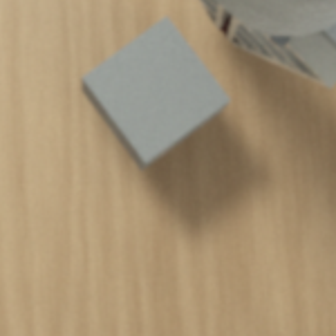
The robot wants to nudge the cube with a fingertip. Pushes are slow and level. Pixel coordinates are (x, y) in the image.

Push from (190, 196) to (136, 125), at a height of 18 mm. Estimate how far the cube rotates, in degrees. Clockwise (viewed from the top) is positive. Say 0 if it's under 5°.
27
